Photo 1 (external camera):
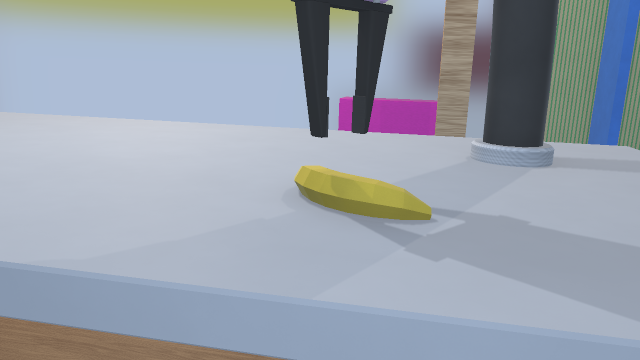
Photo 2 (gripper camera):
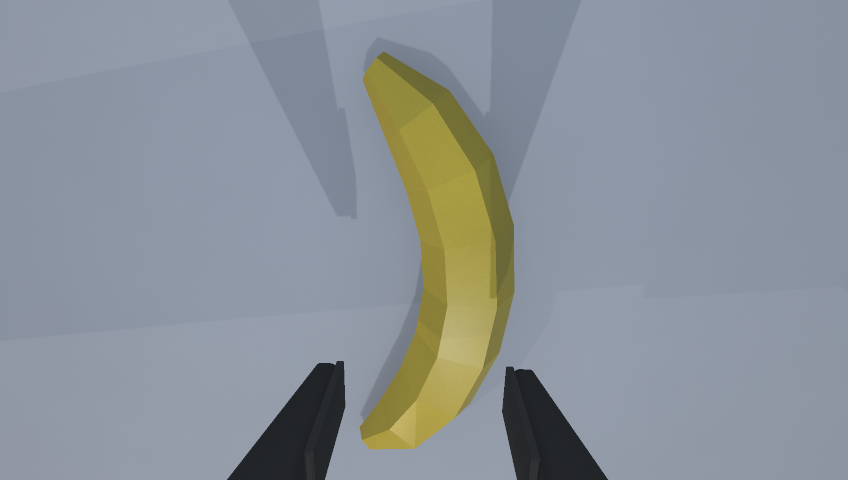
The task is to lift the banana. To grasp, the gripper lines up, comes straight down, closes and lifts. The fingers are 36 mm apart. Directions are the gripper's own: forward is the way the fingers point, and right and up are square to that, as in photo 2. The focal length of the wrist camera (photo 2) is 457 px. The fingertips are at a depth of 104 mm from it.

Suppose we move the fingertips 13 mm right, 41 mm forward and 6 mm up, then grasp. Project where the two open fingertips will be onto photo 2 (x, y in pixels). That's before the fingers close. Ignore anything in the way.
[409, 288] and [527, 291]

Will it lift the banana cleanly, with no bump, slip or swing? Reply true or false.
true
